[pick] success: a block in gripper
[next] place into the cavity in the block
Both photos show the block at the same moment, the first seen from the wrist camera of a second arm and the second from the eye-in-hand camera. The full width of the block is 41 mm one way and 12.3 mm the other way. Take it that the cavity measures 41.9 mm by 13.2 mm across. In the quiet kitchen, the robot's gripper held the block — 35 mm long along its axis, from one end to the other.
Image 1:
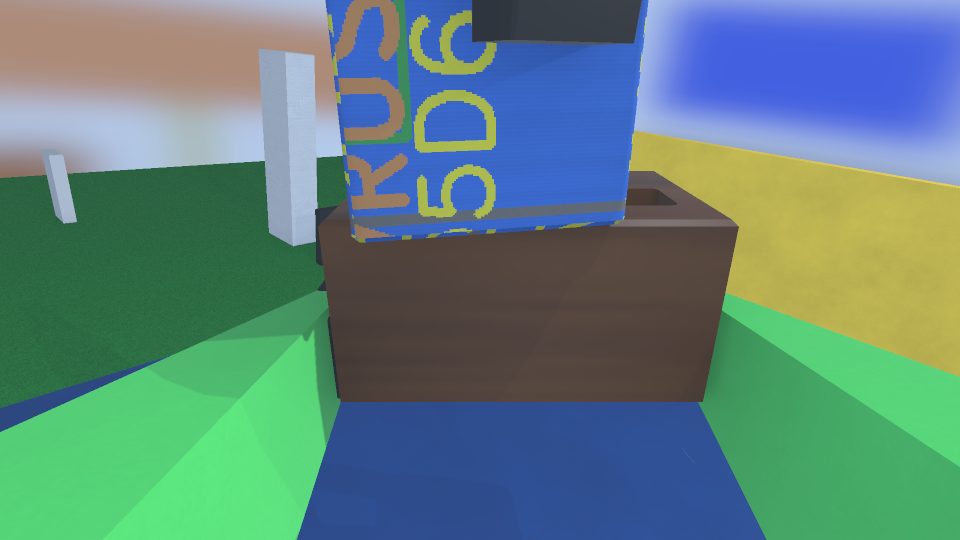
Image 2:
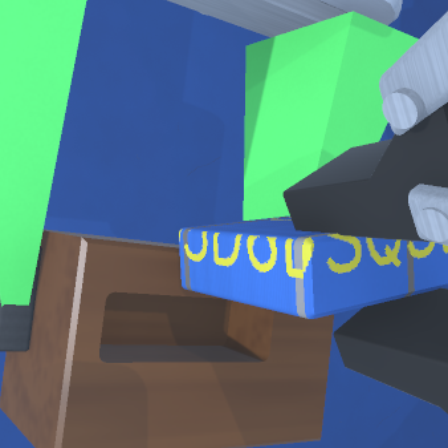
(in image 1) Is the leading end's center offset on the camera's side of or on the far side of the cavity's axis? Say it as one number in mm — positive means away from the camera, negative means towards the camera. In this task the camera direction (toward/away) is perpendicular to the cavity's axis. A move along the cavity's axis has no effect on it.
-19

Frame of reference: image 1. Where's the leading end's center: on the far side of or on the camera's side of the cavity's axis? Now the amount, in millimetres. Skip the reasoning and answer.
19 mm to the camera's side

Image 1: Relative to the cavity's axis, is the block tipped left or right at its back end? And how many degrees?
0 degrees

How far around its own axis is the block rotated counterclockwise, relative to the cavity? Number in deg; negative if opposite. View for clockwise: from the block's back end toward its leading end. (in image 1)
12

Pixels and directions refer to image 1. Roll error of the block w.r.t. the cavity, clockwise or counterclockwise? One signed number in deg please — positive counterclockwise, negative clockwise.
12

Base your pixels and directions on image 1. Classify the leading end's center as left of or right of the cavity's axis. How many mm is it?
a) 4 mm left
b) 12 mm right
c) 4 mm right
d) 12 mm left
d

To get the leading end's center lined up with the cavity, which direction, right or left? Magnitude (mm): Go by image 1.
12 mm right

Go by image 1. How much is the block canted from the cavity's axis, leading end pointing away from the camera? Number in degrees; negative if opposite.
1

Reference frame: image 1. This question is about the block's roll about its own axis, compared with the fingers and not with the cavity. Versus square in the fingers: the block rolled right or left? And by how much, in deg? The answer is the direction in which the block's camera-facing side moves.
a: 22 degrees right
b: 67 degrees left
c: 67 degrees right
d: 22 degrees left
d

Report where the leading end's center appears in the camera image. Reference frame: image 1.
(487, 222)

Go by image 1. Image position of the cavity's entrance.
(557, 196)

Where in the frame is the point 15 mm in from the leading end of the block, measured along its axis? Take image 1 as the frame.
(487, 123)

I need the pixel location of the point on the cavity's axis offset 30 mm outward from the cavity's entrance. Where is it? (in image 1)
(568, 21)

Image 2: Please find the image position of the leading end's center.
(256, 247)

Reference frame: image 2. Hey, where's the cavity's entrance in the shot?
(194, 329)

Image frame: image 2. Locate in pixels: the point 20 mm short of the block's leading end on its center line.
(326, 255)

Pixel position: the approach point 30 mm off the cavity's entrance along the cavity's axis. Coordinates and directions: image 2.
(299, 367)

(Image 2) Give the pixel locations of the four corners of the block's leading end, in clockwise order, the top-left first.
(180, 232), (320, 215), (322, 260), (182, 284)

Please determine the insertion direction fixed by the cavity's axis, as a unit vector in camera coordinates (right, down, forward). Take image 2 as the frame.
[-0.51, -0.02, 0.86]

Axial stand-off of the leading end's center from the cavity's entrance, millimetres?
0 mm

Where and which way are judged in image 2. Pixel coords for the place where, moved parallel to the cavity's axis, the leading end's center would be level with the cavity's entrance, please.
(255, 247)

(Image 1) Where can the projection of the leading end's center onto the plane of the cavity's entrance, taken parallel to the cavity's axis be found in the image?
(487, 224)
